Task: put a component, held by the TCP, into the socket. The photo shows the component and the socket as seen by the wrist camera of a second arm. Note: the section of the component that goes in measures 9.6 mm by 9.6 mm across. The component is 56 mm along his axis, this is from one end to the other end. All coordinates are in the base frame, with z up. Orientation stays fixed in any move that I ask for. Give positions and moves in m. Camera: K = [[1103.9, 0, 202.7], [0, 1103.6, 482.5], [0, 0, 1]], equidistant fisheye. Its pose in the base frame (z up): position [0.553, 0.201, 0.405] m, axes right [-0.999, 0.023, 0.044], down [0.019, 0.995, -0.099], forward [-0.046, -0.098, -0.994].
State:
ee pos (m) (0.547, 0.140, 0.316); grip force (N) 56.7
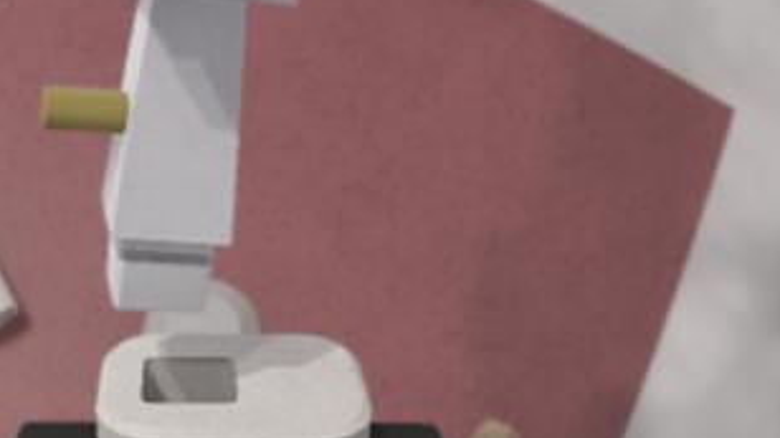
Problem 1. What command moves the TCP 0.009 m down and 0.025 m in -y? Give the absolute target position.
(0.547, 0.115, 0.307)

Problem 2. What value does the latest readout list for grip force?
56.7 N
